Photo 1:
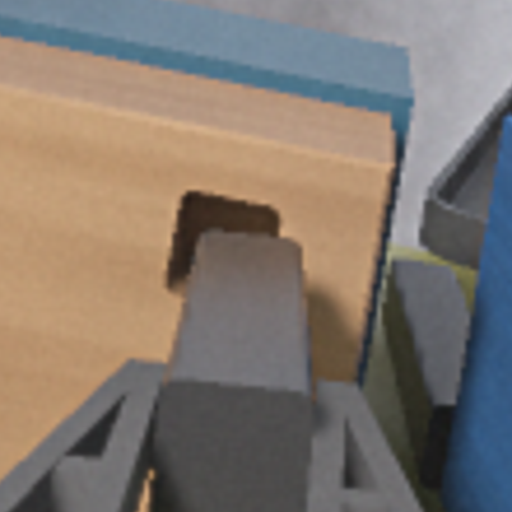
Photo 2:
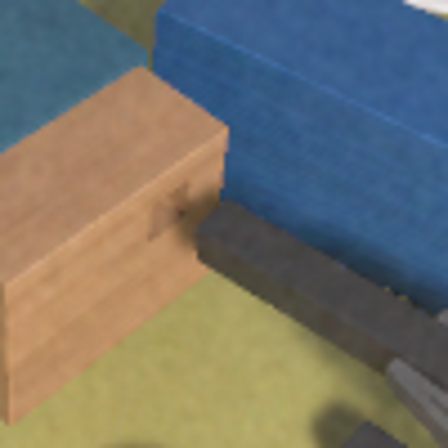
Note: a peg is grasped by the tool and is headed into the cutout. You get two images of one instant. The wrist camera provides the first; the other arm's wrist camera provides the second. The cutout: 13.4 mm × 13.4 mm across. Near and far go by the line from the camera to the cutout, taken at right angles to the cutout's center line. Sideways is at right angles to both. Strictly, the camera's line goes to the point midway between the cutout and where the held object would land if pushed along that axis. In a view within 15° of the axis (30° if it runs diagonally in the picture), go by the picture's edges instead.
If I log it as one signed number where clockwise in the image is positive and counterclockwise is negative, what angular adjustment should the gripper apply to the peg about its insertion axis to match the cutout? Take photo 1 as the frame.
5°
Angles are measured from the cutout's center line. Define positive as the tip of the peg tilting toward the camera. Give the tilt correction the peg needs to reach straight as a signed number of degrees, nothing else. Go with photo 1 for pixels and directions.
7
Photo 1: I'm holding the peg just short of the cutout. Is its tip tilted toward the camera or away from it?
Away from the camera.
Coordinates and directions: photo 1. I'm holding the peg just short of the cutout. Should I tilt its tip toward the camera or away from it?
Toward the camera.
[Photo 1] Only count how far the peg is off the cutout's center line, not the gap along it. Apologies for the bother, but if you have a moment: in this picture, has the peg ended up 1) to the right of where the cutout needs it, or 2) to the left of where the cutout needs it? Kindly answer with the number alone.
1
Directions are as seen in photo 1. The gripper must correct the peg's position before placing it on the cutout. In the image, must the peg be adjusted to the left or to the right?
To the left
